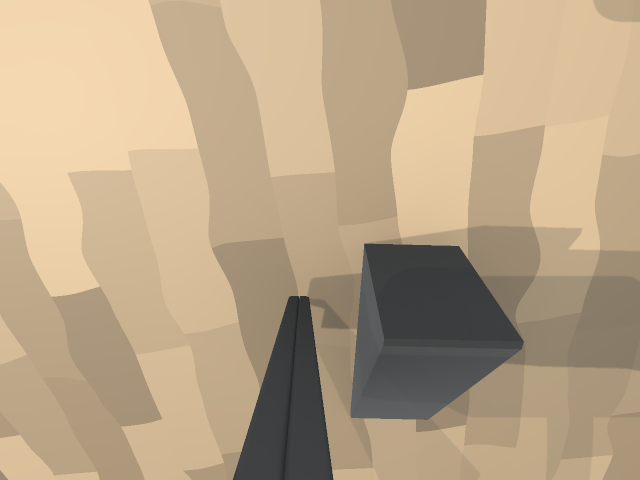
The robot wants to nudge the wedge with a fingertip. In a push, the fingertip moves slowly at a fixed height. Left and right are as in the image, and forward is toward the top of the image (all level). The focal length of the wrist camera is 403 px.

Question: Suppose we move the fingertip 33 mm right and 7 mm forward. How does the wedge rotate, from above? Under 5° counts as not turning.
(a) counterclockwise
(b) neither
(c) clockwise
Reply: c

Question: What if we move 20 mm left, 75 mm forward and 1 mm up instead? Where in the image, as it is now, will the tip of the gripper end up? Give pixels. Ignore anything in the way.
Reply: (206, 36)

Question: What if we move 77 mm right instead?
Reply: (546, 306)
